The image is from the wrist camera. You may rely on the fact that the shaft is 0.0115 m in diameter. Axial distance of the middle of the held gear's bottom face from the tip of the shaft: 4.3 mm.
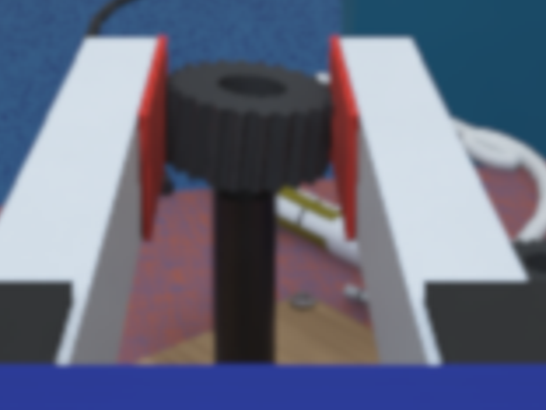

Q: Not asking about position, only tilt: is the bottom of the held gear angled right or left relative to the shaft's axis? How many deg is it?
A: left, 5.7°
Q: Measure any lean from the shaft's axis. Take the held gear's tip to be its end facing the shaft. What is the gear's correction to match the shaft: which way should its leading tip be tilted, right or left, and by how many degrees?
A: Right, 5.7 degrees
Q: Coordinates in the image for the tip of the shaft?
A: (244, 182)
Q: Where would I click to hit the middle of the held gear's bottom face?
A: (244, 158)
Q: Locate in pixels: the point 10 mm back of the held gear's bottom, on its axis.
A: (250, 103)
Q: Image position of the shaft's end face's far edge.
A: (244, 172)
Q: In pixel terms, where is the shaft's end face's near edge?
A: (244, 193)
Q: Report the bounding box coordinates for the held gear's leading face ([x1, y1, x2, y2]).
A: [168, 131, 319, 189]
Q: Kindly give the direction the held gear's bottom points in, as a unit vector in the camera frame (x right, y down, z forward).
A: [-0.10, 0.95, 0.31]
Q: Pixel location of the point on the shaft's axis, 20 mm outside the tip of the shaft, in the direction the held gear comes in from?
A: (244, 71)
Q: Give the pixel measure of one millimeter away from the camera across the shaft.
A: 2.3
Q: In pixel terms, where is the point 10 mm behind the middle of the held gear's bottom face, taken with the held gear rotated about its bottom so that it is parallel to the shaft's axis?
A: (244, 103)
